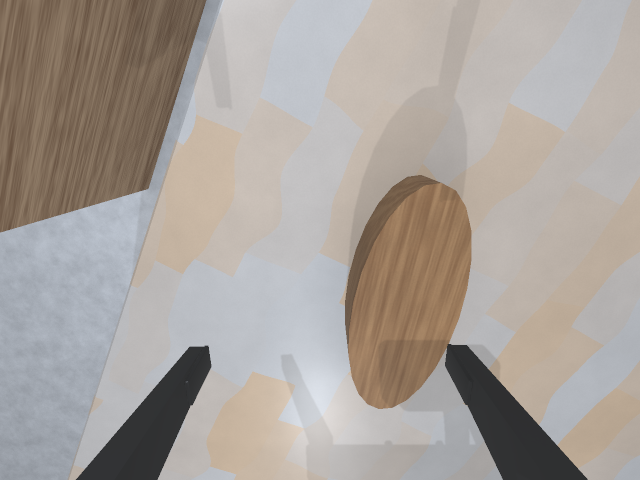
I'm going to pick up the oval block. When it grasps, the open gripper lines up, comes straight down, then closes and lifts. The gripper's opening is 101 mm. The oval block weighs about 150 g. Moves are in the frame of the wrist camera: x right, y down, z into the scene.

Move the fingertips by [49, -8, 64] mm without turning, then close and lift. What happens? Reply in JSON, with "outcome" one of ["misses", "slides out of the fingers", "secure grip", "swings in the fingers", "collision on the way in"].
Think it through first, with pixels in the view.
Open fingertips: [323, 305] and [483, 304]
Their height above the table: 17 mm
Way in: clear.
The fingers overlap it by 19 mm from their tips.
Width at the pads: 62 mm
Once gripped, the pads press on it about 5° from head-on.
Weight: about 150 g
Center of mass: [399, 295], 7 mm horizontally from the middle of where it's gripped
The pads can hold that.
Answer: {"outcome": "secure grip"}
